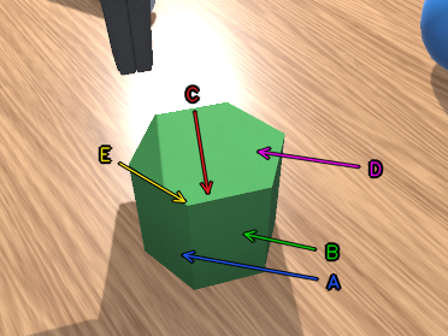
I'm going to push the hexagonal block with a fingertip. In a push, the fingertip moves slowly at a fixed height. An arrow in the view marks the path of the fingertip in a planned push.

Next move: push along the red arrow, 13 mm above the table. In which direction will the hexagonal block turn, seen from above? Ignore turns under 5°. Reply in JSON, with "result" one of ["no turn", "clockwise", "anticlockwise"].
{"result": "no turn"}

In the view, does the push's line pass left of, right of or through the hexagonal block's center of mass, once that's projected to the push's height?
Through it

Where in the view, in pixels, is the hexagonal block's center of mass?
[210, 195]

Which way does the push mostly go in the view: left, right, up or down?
down

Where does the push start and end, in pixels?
From [194, 111] to [207, 192]
